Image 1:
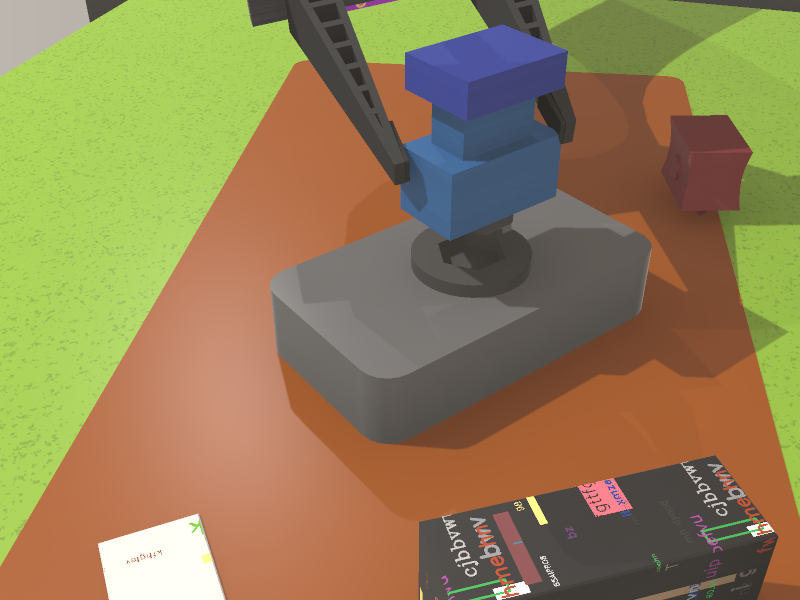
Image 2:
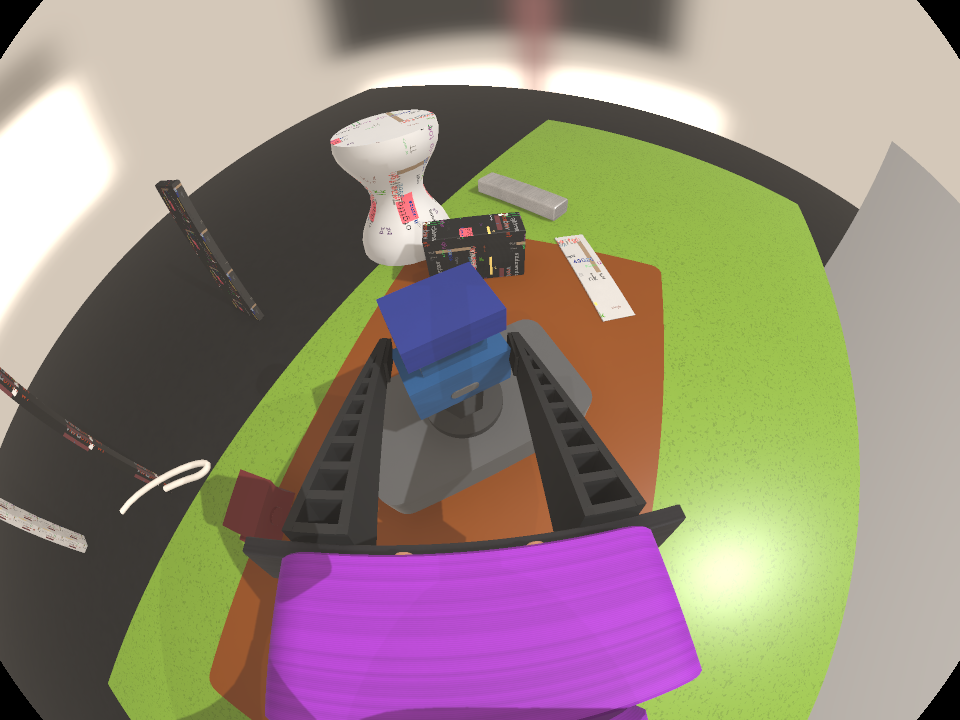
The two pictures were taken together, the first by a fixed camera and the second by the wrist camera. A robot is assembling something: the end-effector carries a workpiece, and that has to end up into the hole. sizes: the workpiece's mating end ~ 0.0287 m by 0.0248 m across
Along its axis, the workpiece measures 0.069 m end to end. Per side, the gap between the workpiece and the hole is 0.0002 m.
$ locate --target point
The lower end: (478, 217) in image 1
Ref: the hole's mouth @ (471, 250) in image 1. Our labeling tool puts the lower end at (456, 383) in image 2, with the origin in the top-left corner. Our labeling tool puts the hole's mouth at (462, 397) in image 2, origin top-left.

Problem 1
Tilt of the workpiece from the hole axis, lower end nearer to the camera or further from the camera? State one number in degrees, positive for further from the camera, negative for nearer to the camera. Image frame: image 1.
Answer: 0

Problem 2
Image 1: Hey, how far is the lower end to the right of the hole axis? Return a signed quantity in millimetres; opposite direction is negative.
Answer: +2

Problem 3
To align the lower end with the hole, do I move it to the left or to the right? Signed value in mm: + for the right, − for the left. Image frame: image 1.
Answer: -2

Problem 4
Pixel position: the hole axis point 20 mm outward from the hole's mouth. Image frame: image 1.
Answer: (473, 208)

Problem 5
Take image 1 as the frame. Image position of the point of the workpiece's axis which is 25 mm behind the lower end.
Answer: (481, 161)

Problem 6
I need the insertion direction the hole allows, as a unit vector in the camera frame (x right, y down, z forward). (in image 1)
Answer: [0.01, 0.81, 0.58]

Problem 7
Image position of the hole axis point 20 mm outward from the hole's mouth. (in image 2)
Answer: (459, 381)

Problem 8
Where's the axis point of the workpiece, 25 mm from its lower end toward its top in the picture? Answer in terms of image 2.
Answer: (450, 360)

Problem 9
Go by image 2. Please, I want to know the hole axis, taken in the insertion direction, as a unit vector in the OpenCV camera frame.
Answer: [0.06, 0.56, 0.83]

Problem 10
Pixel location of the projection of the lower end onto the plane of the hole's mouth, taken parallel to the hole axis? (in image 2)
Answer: (459, 396)

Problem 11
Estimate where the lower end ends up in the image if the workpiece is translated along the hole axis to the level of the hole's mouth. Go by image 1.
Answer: (476, 251)

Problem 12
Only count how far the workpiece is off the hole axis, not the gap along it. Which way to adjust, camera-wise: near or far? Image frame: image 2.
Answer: Near.

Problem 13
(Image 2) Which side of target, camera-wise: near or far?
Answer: Far.
